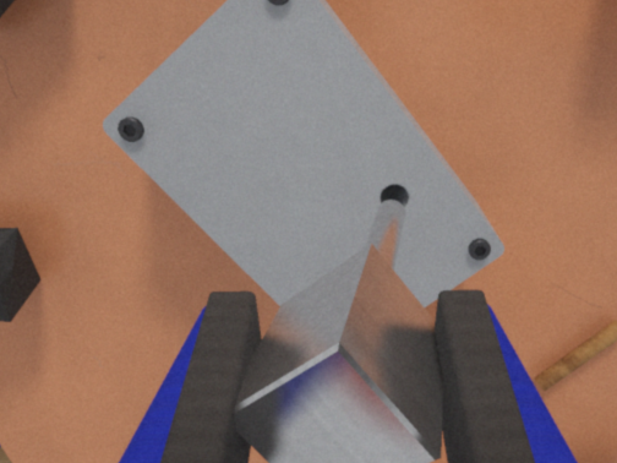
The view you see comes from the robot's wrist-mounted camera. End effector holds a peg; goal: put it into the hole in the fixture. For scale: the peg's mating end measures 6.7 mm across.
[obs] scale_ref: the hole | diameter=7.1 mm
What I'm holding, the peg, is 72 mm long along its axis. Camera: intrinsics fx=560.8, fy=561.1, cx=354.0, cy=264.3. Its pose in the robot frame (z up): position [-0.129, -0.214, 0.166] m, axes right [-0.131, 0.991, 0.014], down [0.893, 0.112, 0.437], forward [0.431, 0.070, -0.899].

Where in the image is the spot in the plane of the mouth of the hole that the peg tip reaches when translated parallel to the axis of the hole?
(387, 194)

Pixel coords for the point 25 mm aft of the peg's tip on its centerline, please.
(378, 260)

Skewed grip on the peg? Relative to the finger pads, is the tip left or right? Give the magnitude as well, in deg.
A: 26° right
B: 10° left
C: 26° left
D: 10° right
D

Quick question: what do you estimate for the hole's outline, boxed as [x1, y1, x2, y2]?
[380, 184, 408, 212]

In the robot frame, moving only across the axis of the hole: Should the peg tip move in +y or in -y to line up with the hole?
+y

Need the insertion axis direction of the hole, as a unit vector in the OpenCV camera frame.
[-0.01, -0.44, 0.90]

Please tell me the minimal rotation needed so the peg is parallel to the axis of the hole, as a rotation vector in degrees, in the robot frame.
[-10, -1, 0]

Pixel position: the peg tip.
(391, 213)

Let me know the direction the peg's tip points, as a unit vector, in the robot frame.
[-0.01, 0.17, -0.99]

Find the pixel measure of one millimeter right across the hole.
4.0

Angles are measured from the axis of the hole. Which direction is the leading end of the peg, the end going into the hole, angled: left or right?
right

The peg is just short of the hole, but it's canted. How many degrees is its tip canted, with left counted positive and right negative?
-9°

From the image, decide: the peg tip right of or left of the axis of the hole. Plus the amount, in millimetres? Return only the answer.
1.5 mm left

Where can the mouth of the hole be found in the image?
(394, 198)

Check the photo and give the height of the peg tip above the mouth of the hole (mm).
13.4

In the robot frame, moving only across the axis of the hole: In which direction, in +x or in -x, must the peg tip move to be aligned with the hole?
+x

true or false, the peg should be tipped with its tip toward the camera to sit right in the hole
true

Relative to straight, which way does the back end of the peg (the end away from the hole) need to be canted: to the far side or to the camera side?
Far side

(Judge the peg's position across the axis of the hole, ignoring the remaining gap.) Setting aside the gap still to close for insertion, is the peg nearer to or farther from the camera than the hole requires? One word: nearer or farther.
nearer

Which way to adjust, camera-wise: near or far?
Far.

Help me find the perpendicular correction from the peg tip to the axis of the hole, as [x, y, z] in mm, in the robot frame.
[0.8, 2.0, 0.0]
